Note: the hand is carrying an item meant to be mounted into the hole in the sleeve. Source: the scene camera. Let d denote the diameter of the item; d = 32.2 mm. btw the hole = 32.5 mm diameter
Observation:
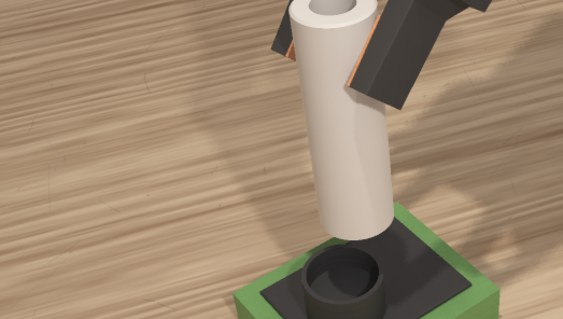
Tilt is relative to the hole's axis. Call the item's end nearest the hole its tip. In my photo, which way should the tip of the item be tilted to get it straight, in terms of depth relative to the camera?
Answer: Away from the camera
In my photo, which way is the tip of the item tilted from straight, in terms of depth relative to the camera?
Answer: Toward the camera
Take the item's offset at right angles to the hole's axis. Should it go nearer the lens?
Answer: Yes
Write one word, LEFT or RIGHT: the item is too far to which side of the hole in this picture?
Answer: RIGHT
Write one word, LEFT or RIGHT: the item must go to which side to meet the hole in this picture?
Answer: LEFT
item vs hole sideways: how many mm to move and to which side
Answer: 8.6 mm, left
